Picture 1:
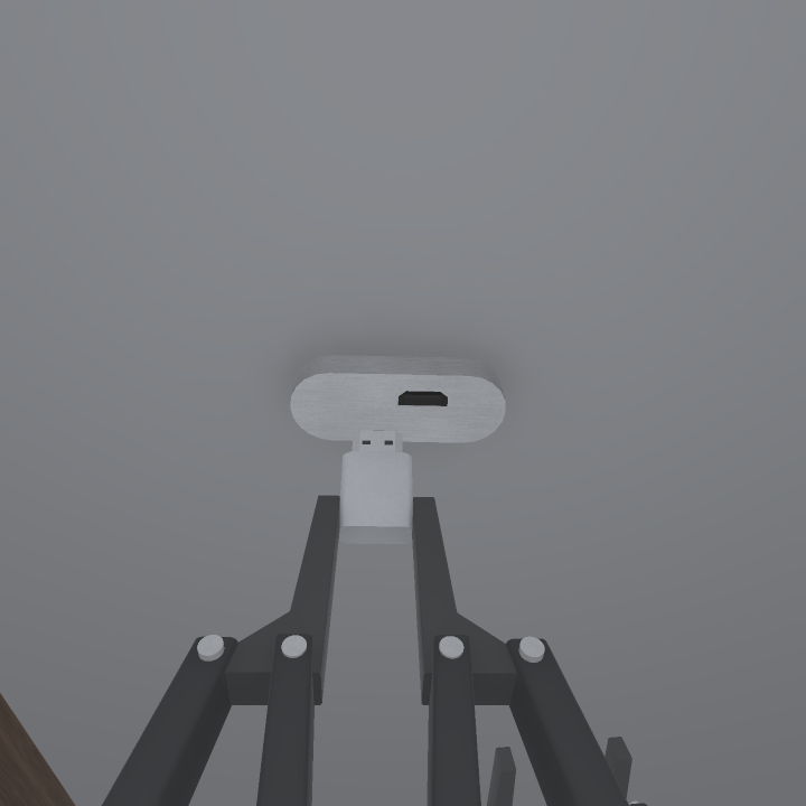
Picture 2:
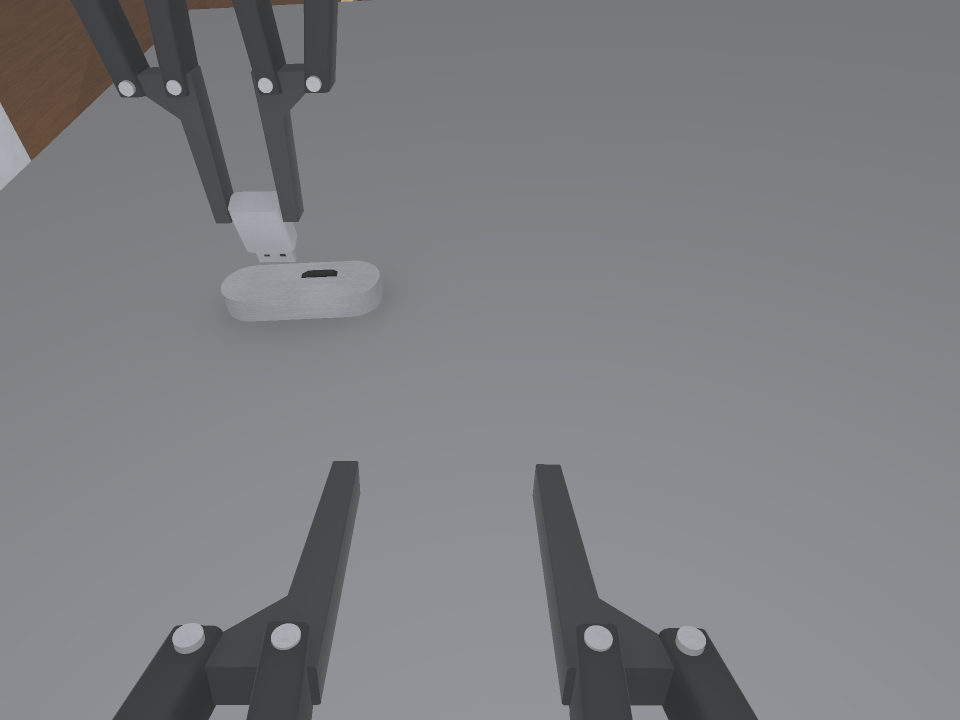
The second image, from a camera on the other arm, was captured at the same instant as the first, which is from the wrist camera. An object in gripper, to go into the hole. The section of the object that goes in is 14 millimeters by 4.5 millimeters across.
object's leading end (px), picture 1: (377, 434)
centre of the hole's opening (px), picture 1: (423, 398)
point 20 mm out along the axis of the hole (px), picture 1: (425, 440)
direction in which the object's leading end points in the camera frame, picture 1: [-0.01, -0.79, 0.61]
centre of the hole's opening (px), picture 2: (319, 273)
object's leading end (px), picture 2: (278, 257)
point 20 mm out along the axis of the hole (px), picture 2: (309, 231)
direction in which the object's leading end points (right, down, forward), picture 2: [0.02, 0.51, 0.86]
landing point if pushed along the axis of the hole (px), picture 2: (286, 281)
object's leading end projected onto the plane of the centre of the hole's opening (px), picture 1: (379, 410)

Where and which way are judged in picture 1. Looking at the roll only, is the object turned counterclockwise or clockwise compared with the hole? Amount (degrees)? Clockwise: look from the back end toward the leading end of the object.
1° clockwise

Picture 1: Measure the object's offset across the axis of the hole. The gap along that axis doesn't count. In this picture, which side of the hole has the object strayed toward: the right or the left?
It has strayed toward the left.

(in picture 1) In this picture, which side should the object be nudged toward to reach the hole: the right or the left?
It should be nudged toward the right.

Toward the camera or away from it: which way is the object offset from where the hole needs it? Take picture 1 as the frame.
Away

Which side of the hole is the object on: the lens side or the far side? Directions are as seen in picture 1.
the far side

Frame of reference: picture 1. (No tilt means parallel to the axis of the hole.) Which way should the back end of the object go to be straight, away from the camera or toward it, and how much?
Toward the camera, 17 degrees.

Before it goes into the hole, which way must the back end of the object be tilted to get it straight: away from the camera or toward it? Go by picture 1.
The back end must be tilted 17° toward the camera.

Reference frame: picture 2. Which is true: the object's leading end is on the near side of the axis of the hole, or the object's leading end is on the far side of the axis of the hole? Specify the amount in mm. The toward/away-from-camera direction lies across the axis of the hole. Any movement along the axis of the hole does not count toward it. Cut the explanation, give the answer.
0 mm

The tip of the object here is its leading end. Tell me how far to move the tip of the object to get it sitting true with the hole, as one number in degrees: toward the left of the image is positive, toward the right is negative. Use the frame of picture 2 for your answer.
4°

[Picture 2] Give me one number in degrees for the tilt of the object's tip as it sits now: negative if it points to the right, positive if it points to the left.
-4°
